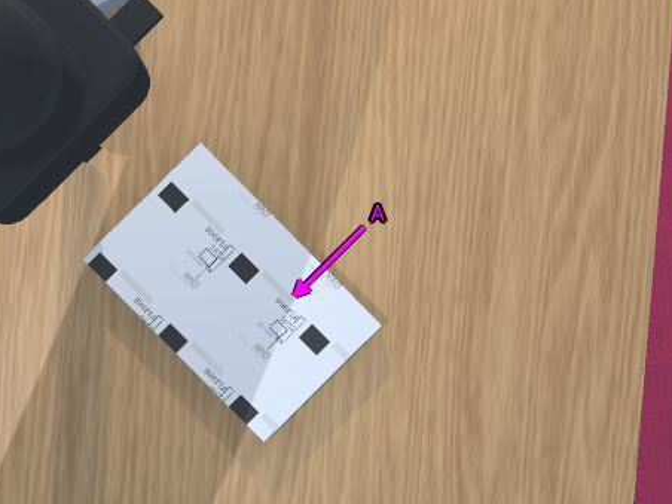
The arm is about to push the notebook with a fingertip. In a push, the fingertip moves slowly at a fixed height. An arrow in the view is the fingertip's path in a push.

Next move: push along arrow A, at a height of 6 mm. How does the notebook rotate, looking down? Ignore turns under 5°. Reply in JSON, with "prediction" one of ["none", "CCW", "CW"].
{"prediction": "CW"}
